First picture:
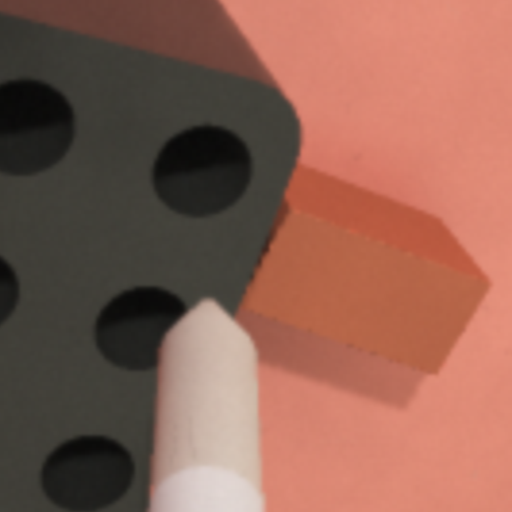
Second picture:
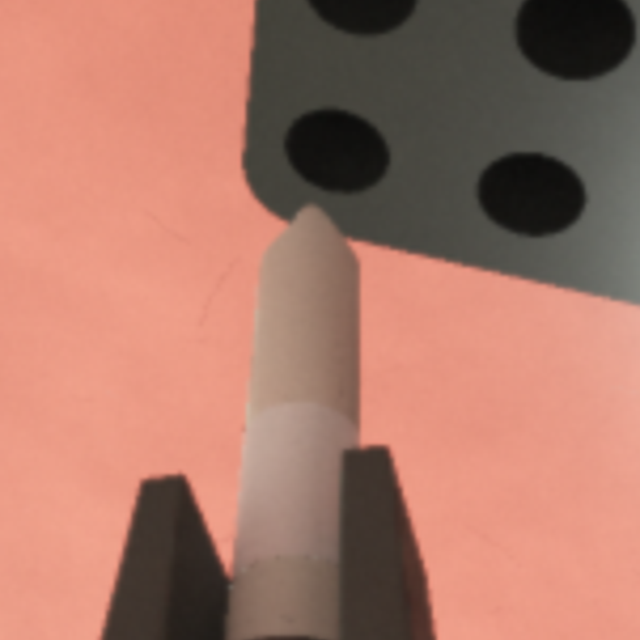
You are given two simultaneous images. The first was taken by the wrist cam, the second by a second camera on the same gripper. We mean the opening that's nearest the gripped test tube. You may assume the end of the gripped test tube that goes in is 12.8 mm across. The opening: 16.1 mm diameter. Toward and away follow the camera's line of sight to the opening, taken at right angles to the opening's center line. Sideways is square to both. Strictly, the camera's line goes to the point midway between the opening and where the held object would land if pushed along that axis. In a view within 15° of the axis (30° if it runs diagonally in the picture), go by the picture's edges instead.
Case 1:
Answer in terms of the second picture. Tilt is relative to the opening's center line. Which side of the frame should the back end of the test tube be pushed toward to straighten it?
Left

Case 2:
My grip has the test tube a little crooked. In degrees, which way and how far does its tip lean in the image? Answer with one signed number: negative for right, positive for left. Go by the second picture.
10°

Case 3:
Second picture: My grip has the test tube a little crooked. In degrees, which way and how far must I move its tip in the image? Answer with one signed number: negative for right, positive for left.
-10°

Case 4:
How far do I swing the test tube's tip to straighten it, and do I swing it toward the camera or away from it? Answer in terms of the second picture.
7°, toward the camera

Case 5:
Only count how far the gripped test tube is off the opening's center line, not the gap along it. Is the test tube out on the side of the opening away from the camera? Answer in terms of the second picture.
No
